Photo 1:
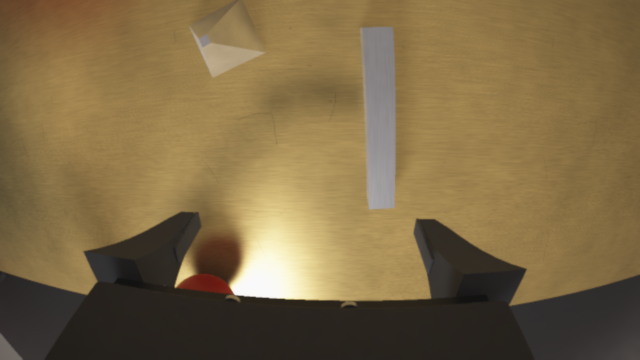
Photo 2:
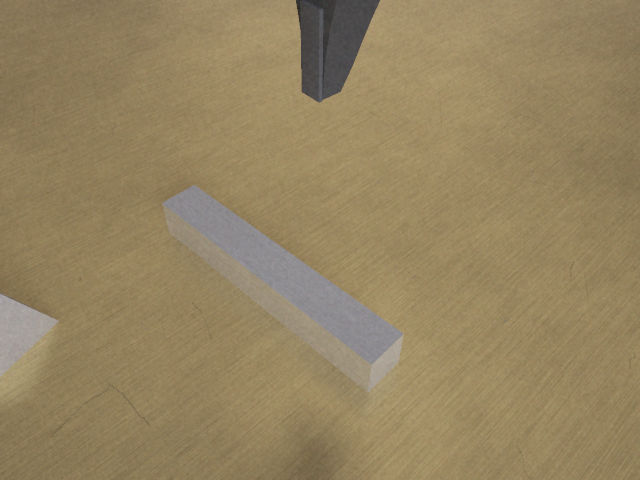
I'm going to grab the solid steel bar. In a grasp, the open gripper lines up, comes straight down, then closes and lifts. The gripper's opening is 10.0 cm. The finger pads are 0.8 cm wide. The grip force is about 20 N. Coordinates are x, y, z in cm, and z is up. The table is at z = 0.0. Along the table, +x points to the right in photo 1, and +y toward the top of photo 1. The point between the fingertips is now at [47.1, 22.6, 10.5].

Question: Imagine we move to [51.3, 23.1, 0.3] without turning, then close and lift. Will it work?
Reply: Yes.
